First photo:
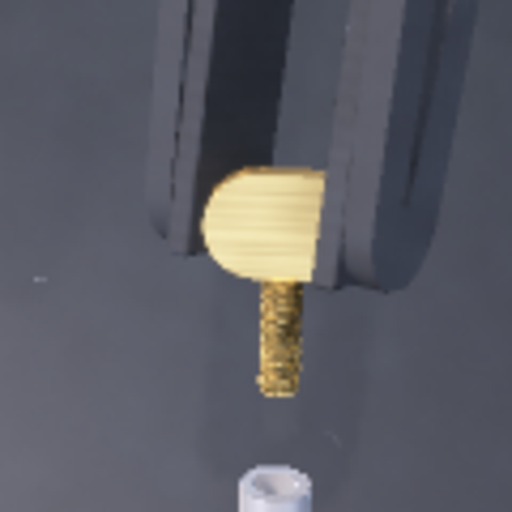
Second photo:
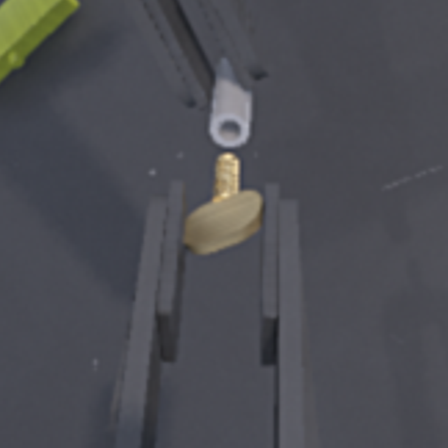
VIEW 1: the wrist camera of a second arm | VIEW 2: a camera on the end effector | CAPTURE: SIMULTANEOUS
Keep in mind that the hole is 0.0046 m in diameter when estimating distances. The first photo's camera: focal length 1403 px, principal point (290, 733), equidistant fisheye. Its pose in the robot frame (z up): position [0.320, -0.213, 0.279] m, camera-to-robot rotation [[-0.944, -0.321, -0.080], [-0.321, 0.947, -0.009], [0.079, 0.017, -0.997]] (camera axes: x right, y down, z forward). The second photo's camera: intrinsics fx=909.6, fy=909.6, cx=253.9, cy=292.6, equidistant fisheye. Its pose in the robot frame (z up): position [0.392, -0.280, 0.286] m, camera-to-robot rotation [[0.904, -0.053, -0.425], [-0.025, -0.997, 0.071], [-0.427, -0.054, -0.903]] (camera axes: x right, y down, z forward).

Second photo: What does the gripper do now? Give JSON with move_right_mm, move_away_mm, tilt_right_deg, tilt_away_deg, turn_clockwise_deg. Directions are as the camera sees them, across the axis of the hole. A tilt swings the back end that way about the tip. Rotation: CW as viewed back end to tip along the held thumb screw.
{"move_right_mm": 0.0, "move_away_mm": 0.0, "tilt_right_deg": 0, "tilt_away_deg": 0, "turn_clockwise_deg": 0}
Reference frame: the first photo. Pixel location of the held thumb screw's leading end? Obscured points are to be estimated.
(278, 389)
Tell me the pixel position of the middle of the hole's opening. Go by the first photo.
(275, 483)
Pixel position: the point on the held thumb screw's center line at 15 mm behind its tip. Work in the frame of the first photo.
(284, 245)
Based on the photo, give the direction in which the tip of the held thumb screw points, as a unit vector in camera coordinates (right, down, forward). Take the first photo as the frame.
[-0.04, 0.76, 0.65]
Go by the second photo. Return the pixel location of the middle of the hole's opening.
(229, 130)
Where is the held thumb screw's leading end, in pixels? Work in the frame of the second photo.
(227, 163)
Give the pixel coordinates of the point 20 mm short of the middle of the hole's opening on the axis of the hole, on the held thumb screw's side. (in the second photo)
(225, 194)
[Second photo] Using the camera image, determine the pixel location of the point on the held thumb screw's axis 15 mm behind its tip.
(224, 214)
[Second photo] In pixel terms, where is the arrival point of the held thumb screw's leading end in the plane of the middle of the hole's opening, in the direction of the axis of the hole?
(229, 130)
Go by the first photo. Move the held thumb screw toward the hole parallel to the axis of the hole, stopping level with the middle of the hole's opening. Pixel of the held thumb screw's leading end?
(275, 483)
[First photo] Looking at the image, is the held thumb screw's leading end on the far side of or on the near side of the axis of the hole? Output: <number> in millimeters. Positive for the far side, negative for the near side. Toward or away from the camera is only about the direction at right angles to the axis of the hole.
0.0
